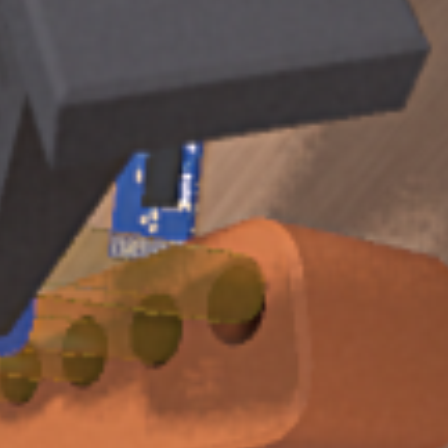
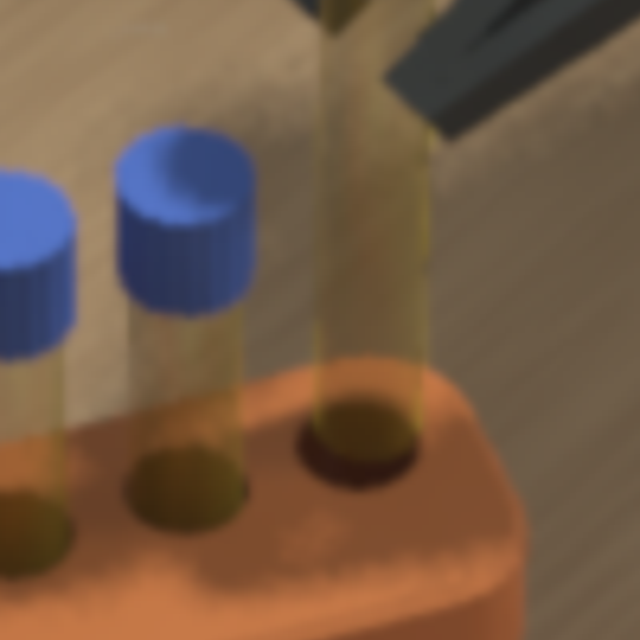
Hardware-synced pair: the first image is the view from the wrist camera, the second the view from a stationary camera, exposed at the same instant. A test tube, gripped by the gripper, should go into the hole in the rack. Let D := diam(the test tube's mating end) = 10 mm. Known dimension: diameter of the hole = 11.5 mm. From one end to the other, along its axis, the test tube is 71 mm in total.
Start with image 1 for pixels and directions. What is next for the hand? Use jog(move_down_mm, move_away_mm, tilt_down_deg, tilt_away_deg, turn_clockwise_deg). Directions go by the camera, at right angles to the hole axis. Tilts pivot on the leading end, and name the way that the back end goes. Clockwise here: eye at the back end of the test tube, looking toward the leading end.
jog(2.4, 1.0, 0, 0, 0)
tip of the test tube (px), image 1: (242, 289)
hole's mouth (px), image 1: (235, 305)
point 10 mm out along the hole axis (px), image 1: (185, 298)
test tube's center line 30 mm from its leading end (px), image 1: (82, 264)
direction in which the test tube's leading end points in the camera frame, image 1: [0.82, 0.10, 0.57]
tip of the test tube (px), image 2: (368, 426)
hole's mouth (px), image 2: (357, 446)
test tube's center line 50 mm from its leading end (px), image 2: (376, 25)
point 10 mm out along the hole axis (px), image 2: (359, 369)
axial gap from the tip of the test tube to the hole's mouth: 0.1 mm
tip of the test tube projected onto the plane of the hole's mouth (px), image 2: (368, 427)
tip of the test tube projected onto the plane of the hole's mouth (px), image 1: (243, 289)
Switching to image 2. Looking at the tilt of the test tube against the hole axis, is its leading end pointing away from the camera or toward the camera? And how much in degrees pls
0°
